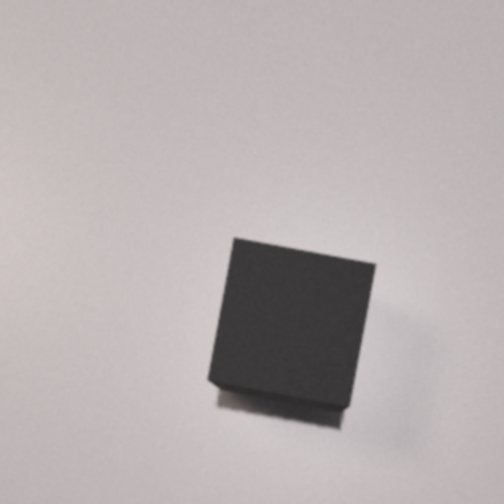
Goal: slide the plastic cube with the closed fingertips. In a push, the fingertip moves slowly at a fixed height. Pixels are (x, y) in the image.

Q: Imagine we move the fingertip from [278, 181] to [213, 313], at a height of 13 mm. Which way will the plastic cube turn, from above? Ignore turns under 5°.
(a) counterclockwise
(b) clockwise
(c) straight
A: a
